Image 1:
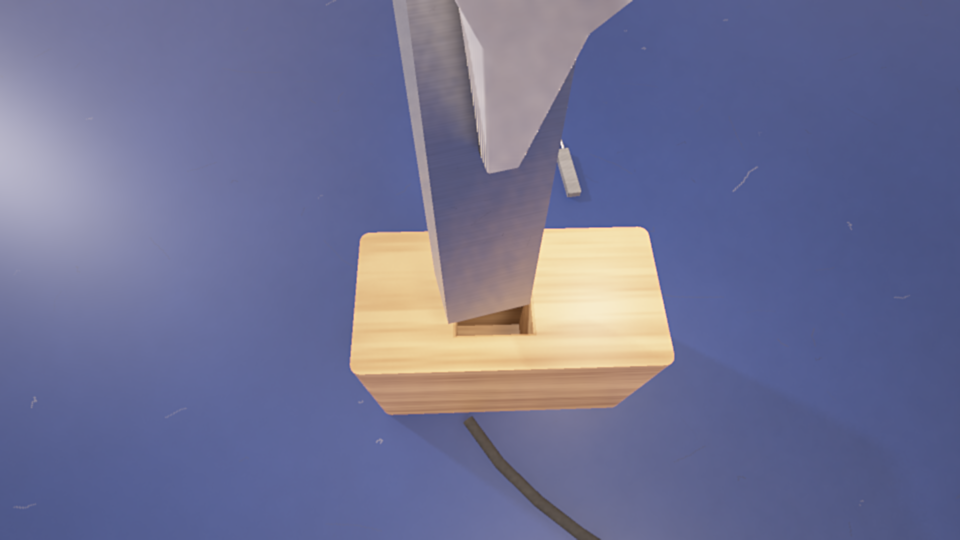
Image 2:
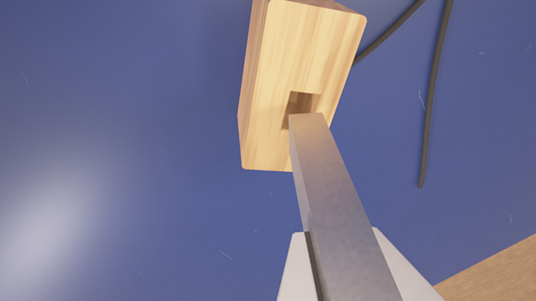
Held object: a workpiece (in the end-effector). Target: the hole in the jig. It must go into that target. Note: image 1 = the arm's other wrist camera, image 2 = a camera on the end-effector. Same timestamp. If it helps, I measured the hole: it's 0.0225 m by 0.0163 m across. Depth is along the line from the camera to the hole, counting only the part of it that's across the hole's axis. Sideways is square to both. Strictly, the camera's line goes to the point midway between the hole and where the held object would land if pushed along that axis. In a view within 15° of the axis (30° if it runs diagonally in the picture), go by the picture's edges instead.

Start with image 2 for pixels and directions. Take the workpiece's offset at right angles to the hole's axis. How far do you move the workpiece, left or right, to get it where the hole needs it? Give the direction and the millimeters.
2.3 mm right
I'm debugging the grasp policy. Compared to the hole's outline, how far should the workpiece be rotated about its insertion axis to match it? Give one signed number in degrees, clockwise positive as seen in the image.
13°
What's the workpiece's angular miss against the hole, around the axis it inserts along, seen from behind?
13 degrees counterclockwise
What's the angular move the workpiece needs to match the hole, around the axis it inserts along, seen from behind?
13 degrees clockwise
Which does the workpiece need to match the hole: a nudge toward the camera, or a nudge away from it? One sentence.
It needs a nudge toward the camera.
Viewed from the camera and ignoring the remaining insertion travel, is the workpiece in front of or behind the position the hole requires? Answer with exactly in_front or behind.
behind
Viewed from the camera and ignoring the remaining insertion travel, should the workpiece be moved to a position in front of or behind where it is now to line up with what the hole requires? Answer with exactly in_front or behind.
in_front
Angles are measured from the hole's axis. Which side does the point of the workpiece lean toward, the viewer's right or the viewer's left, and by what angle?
The viewer's right, 4°
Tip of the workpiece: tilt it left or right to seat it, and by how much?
Left by 4°
